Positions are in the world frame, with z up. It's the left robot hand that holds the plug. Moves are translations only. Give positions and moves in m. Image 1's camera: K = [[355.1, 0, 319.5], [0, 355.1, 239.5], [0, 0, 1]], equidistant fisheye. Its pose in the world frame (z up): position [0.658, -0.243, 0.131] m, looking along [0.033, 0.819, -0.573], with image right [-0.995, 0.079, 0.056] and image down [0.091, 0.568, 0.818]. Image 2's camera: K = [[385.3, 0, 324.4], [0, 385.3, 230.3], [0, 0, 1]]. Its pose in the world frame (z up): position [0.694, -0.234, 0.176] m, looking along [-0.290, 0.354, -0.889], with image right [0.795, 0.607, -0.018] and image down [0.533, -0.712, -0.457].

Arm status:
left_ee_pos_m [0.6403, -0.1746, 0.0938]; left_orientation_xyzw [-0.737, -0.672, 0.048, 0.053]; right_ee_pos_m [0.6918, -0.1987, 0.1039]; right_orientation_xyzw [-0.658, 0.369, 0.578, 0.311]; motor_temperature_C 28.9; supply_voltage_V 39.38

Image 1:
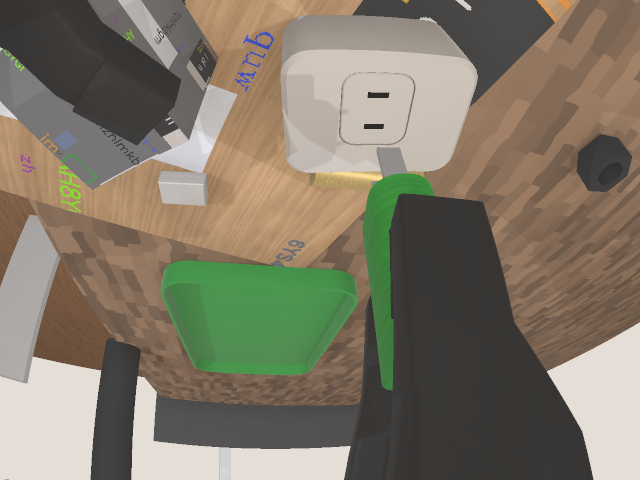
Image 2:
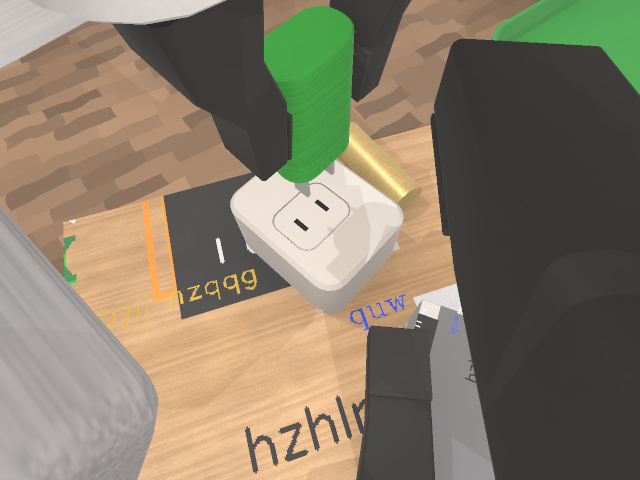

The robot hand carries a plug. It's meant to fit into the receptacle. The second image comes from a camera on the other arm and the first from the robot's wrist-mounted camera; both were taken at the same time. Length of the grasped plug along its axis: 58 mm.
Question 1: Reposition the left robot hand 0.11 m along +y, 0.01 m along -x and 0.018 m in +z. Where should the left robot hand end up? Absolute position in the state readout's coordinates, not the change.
[0.6303, -0.0646, 0.1118]

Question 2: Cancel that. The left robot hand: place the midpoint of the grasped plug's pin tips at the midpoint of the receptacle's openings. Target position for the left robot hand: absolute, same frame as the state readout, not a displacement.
[0.6386, -0.1763, 0.0691]
